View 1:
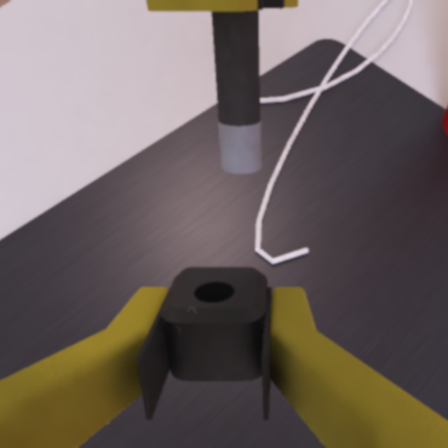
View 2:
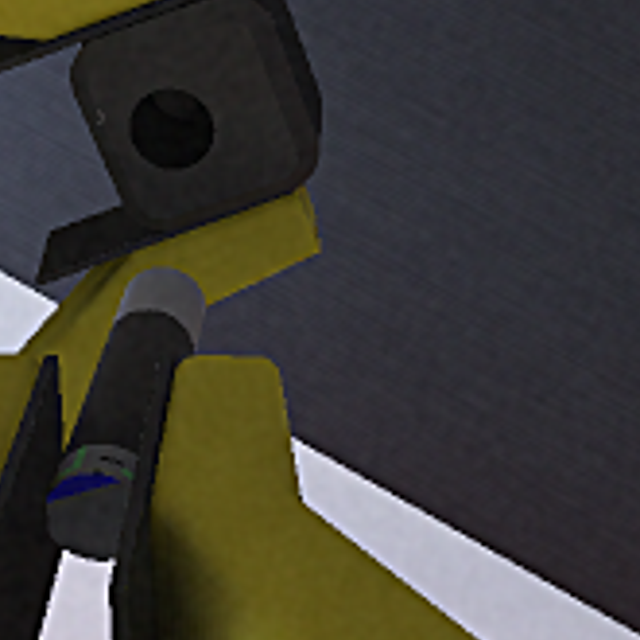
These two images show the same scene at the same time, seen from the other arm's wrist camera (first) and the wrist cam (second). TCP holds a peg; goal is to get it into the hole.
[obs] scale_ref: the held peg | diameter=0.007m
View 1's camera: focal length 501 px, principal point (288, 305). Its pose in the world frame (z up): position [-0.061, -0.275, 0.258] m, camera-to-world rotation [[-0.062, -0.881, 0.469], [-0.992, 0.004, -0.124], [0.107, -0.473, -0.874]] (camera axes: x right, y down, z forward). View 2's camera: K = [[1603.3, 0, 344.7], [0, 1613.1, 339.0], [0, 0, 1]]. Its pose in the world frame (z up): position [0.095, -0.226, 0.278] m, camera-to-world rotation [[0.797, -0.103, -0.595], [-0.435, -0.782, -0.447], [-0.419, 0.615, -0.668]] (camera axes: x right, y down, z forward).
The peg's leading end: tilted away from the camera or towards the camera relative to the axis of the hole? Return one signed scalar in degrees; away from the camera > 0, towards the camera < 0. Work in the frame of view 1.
2
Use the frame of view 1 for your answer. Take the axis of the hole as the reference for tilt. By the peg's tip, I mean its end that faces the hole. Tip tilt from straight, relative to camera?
2° away from the camera.
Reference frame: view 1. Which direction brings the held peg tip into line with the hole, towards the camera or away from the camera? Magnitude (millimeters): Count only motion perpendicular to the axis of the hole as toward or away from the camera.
1.5 mm away
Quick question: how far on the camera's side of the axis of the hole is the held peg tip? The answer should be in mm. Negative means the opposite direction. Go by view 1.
1.5
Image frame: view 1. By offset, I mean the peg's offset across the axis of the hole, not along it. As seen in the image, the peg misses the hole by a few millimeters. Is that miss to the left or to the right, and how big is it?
To the right, 6.8 mm
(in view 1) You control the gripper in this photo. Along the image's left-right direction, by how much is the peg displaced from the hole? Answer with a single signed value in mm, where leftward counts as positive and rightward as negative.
-6.8 mm
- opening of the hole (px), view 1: (214, 291)
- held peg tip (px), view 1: (241, 166)
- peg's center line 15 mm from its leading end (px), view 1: (237, 73)
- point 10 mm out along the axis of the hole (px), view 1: (210, 247)
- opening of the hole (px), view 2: (171, 129)
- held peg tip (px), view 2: (164, 304)
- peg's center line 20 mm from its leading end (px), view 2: (125, 425)
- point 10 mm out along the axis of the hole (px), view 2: (160, 164)
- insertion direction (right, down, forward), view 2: [0.01, -0.44, 0.90]
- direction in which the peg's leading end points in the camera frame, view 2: [0.04, -0.46, 0.89]
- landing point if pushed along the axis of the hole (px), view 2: (193, 194)
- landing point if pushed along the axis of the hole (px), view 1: (247, 293)
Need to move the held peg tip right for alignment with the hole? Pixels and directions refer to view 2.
no
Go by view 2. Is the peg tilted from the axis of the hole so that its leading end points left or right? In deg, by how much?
1° right
